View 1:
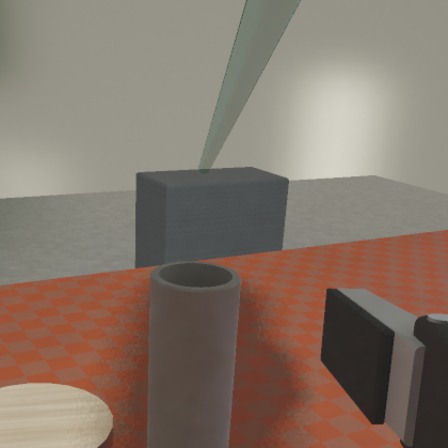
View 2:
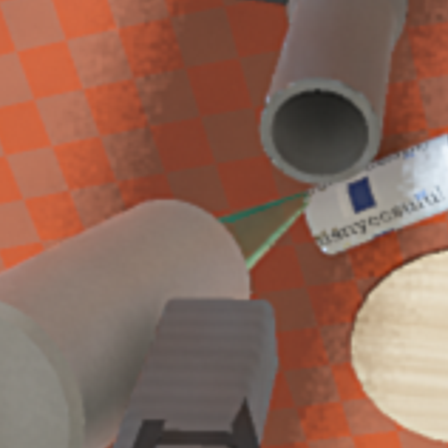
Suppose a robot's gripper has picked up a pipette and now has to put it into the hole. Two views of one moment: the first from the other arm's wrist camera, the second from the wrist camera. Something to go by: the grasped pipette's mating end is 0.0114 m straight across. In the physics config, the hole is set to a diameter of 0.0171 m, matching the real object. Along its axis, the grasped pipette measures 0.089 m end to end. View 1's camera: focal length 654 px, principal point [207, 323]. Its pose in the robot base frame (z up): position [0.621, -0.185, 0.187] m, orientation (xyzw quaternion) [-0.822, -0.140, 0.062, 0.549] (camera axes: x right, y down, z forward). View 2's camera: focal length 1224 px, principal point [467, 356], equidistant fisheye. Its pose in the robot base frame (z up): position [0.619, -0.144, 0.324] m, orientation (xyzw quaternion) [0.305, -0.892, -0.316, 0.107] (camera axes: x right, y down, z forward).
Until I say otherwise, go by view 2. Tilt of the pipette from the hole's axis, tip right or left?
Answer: Right
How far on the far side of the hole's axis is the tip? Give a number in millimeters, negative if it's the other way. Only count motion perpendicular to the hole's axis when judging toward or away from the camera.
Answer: -1.3
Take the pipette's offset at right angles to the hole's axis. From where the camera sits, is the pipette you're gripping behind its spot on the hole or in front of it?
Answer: In front
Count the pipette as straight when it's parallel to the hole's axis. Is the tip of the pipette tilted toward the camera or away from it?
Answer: away
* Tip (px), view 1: [202, 171]
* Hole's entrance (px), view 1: [195, 274]
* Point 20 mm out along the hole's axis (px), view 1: [199, 188]
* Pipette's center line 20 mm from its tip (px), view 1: [238, 83]
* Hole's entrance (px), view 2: [319, 133]
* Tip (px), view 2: [303, 199]
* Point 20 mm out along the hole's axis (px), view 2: [306, 194]
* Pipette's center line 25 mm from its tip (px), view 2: [242, 237]
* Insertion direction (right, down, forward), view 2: [0.00, -0.63, 0.78]
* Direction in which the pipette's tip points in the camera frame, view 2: [0.21, -0.32, 0.92]
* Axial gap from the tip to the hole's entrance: 23.9 mm
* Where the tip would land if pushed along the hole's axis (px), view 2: [319, 126]
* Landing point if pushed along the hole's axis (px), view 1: [197, 276]
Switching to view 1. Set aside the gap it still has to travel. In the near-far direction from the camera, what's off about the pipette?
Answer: It's too near the camera.
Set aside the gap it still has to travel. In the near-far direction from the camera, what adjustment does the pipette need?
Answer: Move it farther from the camera.
